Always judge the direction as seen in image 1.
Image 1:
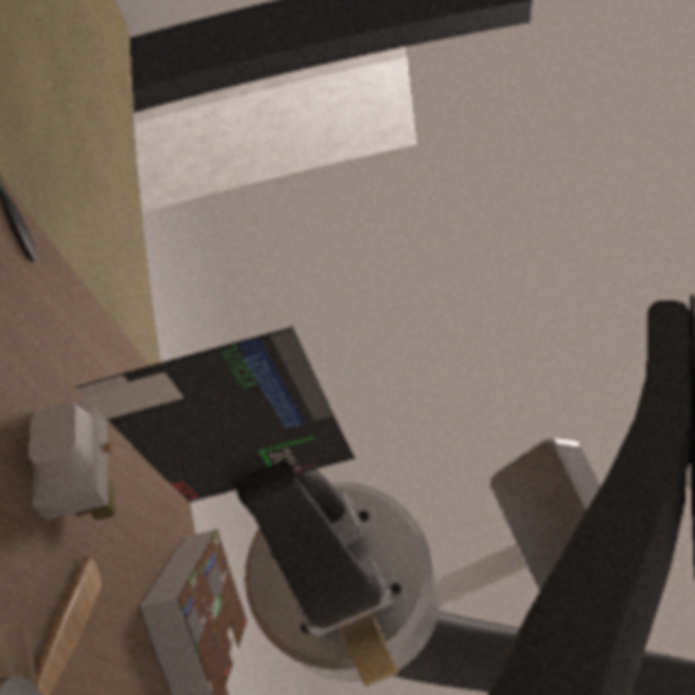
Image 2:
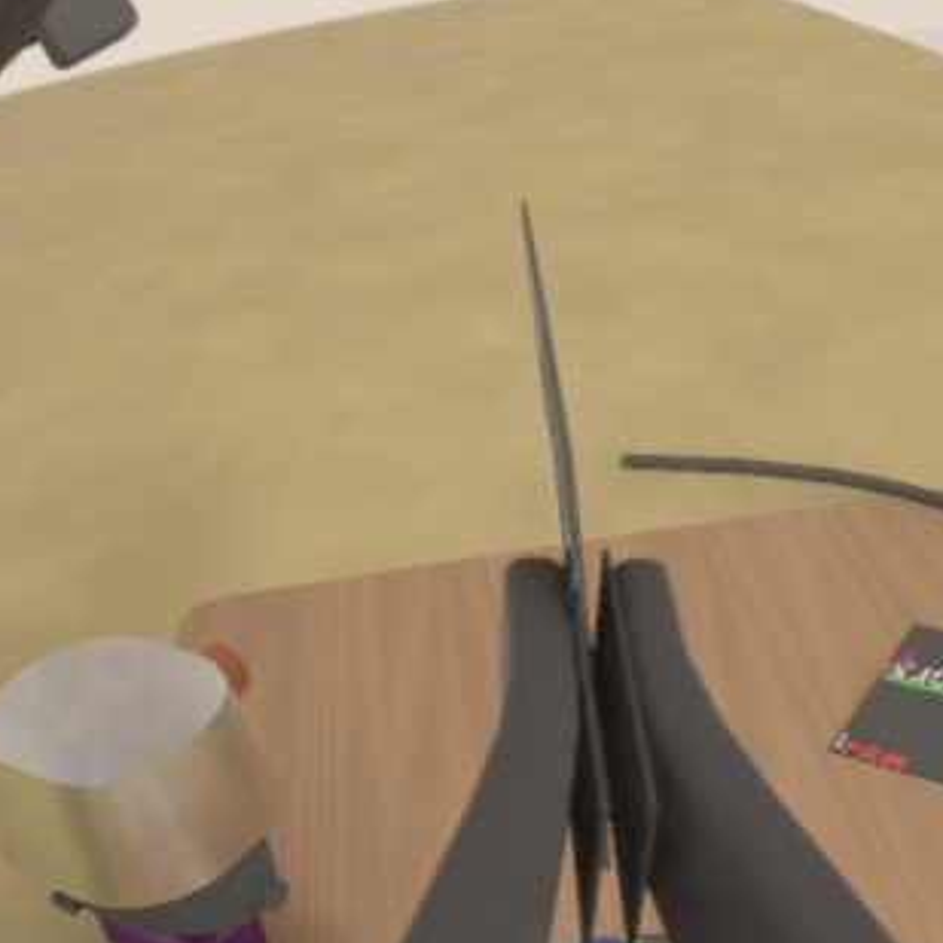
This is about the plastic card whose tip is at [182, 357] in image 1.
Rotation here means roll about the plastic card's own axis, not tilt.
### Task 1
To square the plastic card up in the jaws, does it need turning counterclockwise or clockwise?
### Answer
Counterclockwise

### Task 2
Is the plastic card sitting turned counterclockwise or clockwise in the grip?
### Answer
Clockwise
